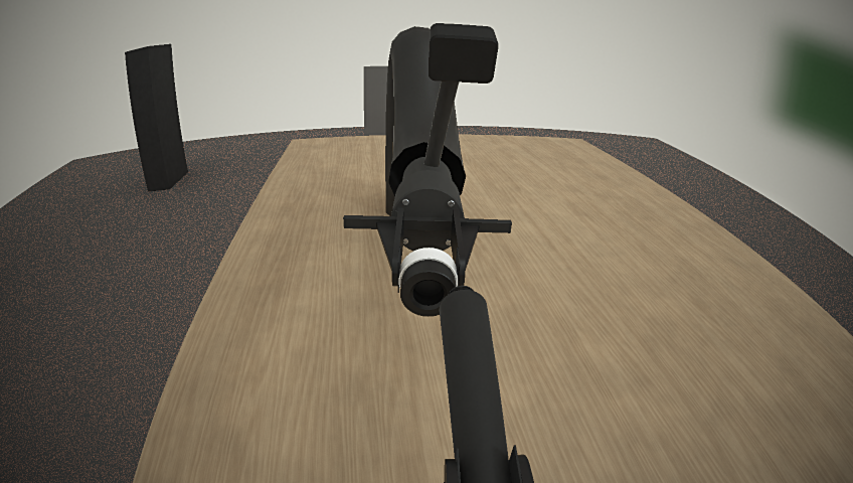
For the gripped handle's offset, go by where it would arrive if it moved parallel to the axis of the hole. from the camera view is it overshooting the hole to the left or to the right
to the right
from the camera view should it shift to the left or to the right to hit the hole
to the left
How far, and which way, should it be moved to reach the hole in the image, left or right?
18.1 mm left
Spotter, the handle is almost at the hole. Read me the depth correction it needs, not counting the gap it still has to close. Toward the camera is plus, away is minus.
-1.7 mm
